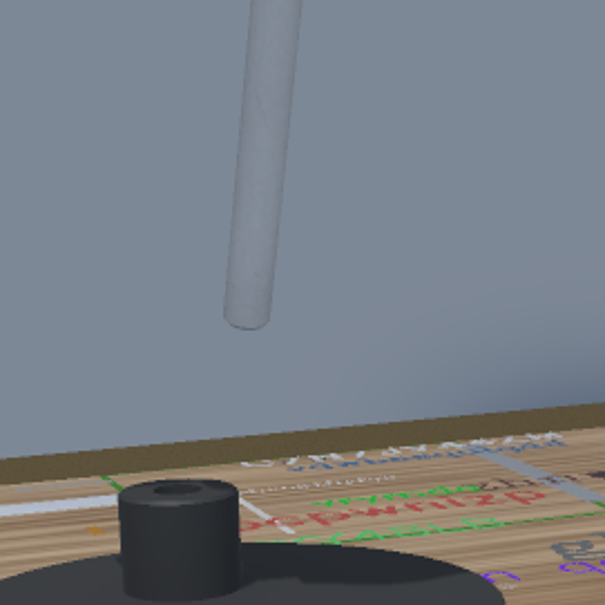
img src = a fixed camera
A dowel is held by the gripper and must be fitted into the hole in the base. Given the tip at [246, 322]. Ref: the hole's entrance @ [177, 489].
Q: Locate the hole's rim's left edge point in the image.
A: [152, 490]
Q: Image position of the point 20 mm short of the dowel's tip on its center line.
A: [261, 157]
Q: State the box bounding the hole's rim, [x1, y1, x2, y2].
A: [152, 484, 202, 494]
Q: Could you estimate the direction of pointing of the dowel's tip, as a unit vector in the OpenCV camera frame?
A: [-0.11, 0.80, 0.59]
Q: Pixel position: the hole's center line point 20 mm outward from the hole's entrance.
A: [168, 321]
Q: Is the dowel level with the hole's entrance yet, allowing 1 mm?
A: No
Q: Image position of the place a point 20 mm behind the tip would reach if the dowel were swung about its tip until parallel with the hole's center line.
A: [238, 144]
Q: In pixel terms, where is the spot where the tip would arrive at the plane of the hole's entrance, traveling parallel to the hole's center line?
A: [253, 490]
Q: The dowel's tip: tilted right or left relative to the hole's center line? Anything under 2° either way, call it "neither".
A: Left
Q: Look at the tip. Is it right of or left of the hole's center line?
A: Right
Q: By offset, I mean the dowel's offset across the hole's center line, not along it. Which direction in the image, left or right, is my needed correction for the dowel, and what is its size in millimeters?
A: Left, 9.1 mm
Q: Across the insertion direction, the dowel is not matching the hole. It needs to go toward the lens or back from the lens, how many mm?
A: Back from the lens, 2.9 mm.
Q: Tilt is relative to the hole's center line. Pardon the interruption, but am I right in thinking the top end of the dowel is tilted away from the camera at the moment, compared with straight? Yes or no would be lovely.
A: No
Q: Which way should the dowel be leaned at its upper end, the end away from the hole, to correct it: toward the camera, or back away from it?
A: Back away from it
